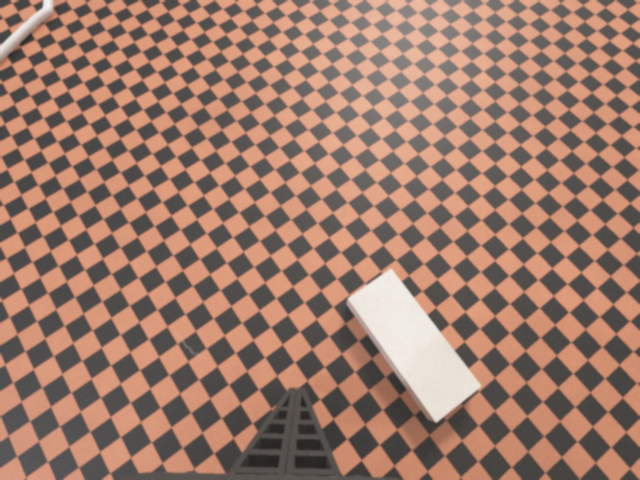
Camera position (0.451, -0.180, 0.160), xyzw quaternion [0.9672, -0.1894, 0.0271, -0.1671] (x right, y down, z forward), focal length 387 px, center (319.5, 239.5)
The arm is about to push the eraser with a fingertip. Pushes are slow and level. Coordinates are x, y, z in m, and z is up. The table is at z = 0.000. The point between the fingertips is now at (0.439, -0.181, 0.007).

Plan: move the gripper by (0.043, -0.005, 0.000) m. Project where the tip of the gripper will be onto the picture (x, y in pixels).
(408, 358)

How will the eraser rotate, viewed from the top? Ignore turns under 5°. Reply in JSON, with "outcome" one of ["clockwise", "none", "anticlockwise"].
{"outcome": "anticlockwise"}
